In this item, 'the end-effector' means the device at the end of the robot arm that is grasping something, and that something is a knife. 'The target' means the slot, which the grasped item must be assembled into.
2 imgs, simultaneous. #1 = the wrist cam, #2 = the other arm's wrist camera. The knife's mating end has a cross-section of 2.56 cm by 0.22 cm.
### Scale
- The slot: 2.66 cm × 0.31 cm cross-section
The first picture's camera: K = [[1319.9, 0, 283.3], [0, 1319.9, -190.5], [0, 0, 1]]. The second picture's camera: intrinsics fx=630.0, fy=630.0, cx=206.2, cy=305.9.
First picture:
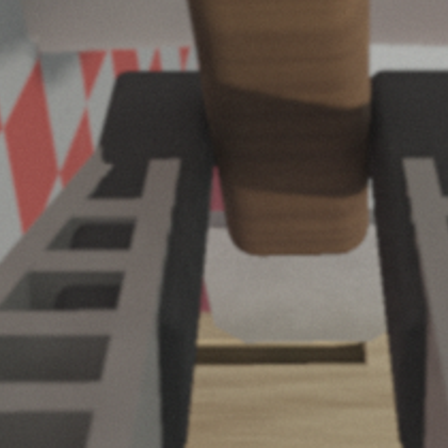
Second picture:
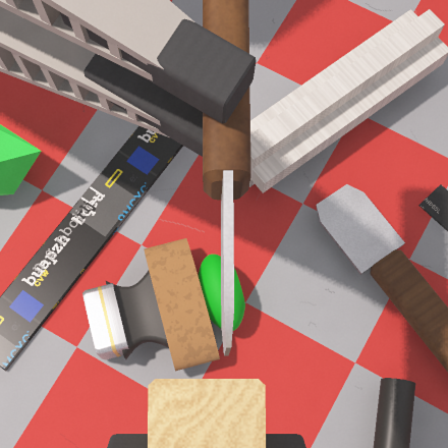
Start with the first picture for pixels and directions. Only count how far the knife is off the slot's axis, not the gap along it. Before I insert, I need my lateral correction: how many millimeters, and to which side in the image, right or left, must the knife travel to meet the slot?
5.0 mm, left
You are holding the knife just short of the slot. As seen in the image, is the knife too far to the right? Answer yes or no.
Yes
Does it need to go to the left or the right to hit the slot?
left
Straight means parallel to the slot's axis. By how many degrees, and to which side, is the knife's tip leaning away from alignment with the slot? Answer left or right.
2.3 degrees, right
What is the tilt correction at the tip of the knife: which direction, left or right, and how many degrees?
Left, 2.3°
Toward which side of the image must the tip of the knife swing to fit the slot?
Left
